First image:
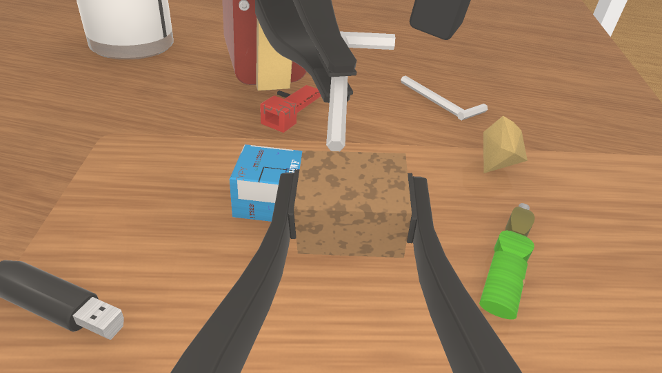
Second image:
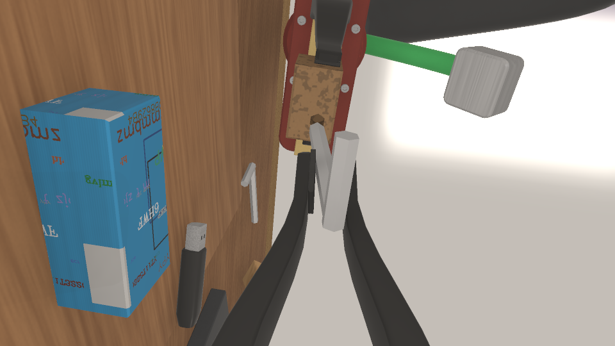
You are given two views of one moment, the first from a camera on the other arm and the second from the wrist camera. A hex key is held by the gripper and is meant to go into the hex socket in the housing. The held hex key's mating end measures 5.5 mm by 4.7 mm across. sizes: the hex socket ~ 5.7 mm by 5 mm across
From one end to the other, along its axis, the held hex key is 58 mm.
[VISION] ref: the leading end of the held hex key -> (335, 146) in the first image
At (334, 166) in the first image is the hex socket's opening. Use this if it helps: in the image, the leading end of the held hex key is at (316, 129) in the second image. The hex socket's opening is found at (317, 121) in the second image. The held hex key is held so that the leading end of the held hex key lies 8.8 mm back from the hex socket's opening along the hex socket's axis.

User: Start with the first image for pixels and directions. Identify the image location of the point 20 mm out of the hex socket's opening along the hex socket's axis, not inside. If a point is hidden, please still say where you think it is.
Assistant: (337, 122)
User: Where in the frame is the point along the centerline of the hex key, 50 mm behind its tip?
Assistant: (341, 46)
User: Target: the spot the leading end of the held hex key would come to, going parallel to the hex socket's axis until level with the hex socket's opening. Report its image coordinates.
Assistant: (334, 166)
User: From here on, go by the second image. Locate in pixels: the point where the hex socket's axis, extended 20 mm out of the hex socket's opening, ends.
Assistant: (315, 141)
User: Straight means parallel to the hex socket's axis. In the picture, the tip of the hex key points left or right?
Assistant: left
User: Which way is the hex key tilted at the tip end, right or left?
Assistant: Left
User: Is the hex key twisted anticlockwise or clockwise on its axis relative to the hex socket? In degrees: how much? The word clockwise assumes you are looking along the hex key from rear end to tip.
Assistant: Anticlockwise, 1.9 degrees
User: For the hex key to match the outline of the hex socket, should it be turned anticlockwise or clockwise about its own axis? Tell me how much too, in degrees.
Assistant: Clockwise, 1.9 degrees
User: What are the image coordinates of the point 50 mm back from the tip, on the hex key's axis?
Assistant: (331, 204)
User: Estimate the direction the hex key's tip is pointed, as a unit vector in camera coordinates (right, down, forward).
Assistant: [-0.05, -0.44, 0.90]
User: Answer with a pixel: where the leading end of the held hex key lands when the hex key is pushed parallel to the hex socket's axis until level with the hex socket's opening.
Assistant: (317, 121)
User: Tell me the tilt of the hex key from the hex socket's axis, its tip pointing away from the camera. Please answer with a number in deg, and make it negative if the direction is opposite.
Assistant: -0.6
